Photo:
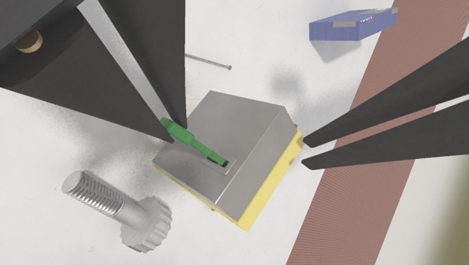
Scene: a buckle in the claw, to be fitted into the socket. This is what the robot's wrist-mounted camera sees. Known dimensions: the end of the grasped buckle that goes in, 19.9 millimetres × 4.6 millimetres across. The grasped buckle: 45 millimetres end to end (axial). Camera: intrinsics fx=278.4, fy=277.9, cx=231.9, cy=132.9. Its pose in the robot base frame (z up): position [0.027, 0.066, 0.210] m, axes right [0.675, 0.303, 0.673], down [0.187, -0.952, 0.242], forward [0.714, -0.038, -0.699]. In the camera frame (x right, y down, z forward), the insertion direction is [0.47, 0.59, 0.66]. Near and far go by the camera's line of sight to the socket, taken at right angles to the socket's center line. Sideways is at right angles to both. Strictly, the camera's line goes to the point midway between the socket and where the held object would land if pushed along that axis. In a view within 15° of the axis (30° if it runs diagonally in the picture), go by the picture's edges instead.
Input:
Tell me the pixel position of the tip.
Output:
(218, 159)
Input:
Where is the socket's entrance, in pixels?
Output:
(217, 160)
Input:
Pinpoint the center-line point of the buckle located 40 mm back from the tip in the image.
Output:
(171, 128)
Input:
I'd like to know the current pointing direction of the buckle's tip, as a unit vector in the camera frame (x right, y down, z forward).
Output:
[0.69, 0.53, 0.49]
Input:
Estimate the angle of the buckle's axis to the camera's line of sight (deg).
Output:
60°
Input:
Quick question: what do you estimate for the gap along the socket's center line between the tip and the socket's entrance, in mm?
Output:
3.0 mm
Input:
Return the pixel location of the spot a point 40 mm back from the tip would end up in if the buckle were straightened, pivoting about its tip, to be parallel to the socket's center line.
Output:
(184, 123)
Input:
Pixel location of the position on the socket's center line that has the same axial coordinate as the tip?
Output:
(215, 157)
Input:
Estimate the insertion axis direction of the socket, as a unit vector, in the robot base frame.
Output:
[0.89, -0.45, 0.00]
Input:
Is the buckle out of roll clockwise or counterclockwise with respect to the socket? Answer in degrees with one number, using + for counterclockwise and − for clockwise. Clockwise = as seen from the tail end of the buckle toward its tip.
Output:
-5
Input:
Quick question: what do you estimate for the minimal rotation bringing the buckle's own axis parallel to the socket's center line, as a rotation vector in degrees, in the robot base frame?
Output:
[7, 13, -8]
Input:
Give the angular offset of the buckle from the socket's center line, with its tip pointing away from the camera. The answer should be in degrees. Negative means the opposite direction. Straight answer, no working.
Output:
-12
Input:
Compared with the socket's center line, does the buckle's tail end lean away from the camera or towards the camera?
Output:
away
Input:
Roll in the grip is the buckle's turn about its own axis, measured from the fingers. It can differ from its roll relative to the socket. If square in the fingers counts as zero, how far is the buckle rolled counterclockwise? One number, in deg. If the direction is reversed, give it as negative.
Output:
-1
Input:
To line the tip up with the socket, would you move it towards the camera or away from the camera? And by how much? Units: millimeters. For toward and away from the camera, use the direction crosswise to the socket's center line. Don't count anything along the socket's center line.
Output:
away, 2.9 mm
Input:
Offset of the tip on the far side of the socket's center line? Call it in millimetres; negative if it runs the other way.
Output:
-2.9
